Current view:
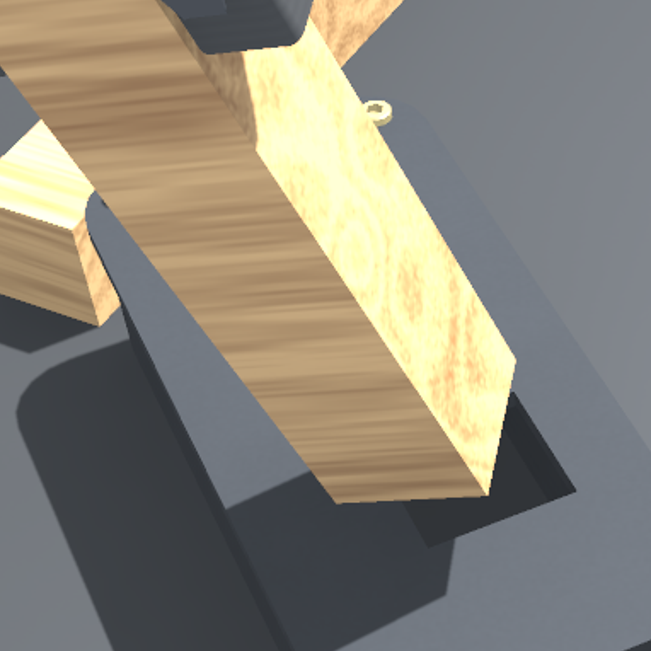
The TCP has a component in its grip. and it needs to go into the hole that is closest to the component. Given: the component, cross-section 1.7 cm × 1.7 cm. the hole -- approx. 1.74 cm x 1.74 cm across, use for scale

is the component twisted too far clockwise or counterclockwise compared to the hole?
clockwise
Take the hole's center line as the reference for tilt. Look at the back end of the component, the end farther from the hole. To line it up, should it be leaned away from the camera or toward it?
Away
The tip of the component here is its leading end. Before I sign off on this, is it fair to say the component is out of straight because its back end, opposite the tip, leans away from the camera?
No
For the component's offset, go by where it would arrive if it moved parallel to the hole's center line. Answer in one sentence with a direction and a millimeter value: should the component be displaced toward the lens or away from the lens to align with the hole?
It should be displaced 4.1 mm away from the lens.
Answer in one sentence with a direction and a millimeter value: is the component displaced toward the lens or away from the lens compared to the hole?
It is displaced 4.1 mm toward the lens.
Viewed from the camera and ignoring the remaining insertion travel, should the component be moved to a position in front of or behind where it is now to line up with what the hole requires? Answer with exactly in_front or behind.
behind
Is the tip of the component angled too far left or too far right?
Too far right
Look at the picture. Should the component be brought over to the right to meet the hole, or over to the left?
right
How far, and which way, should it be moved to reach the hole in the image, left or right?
4.2 mm right
